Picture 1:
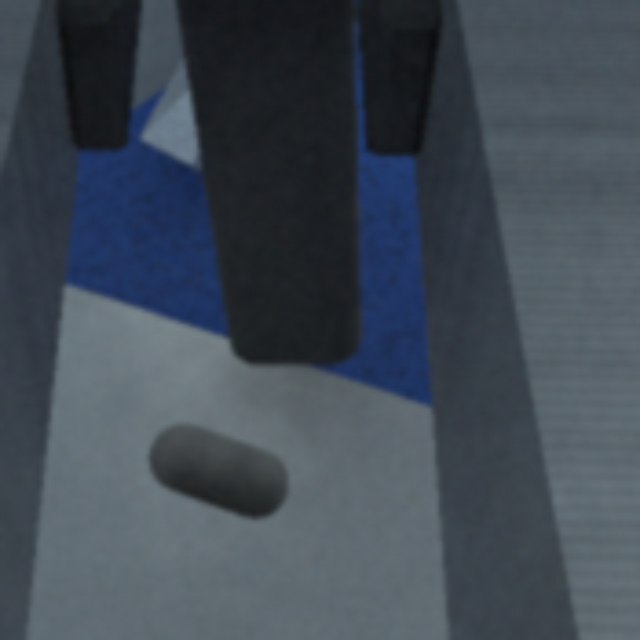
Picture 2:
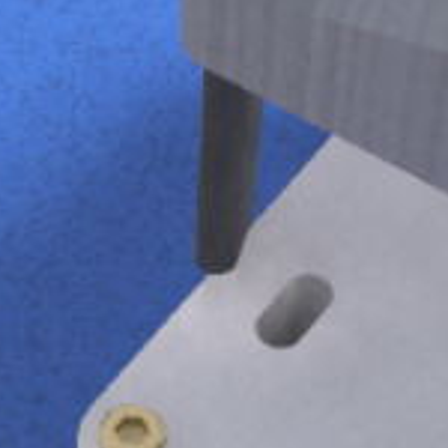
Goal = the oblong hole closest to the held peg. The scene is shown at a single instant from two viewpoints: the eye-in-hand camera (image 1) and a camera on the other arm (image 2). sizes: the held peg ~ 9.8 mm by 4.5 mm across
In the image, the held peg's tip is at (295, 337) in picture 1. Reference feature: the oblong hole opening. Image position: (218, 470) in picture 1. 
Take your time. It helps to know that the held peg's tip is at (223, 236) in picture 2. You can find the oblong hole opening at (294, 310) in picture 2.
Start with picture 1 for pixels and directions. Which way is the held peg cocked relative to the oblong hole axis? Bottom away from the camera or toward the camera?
Away
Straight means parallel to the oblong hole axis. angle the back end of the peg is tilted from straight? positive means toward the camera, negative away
+2°
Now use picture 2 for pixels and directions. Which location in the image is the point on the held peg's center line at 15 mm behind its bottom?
(229, 153)
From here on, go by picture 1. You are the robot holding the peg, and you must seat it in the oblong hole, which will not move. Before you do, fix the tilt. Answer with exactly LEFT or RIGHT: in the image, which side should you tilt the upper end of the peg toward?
RIGHT
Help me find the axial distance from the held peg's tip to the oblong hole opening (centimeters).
0.2 cm
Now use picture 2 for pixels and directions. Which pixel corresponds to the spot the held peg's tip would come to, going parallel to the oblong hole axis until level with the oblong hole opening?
(223, 247)
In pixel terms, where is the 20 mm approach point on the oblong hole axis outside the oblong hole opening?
(304, 186)
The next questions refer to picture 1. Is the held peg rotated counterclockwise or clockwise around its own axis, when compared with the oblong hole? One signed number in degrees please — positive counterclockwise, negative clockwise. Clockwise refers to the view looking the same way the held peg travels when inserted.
19
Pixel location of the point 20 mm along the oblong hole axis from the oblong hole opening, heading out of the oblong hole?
(218, 319)
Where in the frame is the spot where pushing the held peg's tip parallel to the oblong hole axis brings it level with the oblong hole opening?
(294, 350)
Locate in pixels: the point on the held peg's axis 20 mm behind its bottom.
(281, 188)
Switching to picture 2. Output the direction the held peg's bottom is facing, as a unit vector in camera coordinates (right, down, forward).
[0.04, 0.61, 0.79]
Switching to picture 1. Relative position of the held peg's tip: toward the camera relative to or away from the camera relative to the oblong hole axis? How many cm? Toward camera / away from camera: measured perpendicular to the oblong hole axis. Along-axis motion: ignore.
Away, 0.9 cm
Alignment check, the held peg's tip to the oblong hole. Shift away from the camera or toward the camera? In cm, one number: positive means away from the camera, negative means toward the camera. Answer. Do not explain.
-0.9
